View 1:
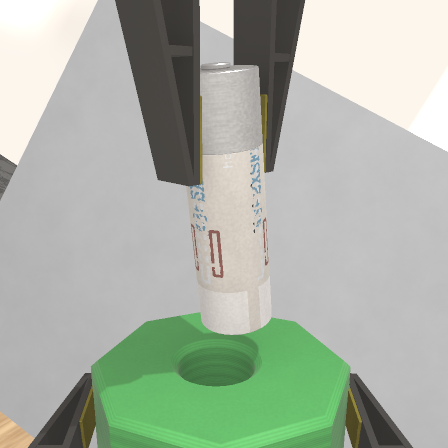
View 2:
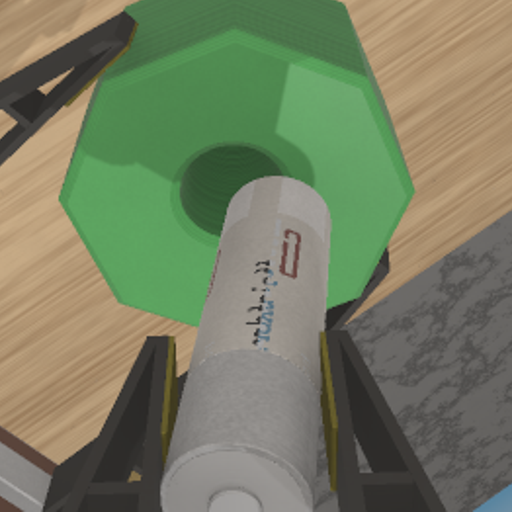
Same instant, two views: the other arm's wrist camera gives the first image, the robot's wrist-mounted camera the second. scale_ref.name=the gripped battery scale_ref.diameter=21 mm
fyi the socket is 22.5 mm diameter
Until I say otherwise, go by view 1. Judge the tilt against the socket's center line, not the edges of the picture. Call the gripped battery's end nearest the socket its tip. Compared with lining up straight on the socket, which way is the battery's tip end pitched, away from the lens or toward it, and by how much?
Away from the lens, 5°
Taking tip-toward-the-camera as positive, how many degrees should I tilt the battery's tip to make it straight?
5 degrees
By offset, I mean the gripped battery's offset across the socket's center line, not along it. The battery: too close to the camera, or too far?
Too far
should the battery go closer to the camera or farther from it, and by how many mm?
closer to the camera, 7.0 mm
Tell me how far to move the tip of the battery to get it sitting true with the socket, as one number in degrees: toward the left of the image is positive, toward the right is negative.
5°
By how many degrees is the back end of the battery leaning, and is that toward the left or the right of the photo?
5°, toward the left.
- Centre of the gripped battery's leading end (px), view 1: (236, 316)
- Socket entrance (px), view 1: (216, 360)
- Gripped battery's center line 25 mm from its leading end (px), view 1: (229, 238)
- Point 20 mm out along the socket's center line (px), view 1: (216, 296)
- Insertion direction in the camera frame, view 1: [0.00, 0.96, 0.29]
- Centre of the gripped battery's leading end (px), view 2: (278, 220)
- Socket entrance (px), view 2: (233, 197)
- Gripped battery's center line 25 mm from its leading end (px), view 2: (267, 298)
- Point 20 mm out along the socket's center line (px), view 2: (233, 251)
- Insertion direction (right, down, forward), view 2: [-0.04, -0.37, 0.93]
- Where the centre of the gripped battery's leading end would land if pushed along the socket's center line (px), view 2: (276, 193)
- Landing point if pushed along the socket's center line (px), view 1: (236, 348)
